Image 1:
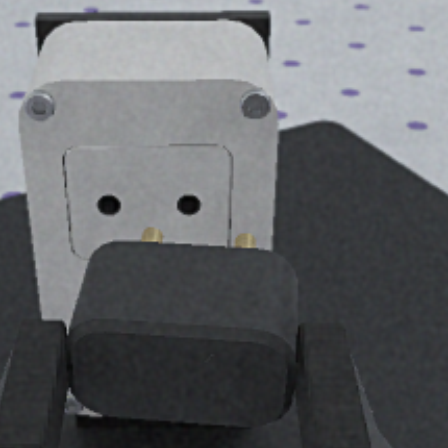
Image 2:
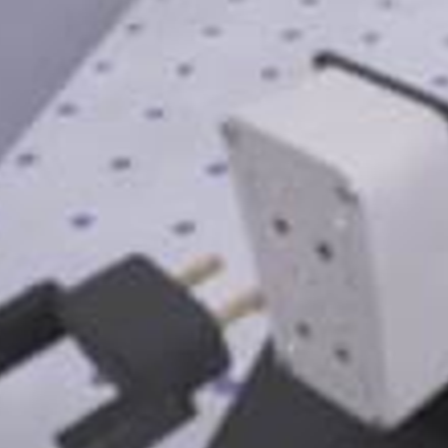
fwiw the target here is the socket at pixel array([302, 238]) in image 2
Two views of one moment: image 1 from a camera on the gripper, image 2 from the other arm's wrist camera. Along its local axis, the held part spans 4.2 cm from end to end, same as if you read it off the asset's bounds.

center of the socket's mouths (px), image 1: (149, 205)
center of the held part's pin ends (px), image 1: (199, 237)
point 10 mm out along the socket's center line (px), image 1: (147, 227)
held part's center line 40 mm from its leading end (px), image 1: (179, 373)
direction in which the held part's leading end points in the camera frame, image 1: [0.10, -0.62, 0.77]
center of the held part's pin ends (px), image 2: (241, 276)
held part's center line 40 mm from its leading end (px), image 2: (106, 356)
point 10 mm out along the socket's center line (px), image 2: (276, 254)
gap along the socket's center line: 30 mm
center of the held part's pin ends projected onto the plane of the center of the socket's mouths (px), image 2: (324, 224)
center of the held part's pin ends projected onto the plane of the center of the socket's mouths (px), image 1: (198, 167)
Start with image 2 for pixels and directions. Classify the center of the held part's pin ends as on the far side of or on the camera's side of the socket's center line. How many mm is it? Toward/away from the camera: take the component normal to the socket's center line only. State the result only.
camera's side, 15 mm
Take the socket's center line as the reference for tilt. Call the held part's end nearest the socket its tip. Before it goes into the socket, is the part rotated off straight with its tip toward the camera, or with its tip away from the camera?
It's rotated with its tip toward the camera.
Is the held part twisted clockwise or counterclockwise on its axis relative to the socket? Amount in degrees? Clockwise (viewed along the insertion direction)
clockwise, 1°
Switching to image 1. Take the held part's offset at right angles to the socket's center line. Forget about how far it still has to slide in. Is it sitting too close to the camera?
Yes
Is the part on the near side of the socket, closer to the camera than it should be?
Yes
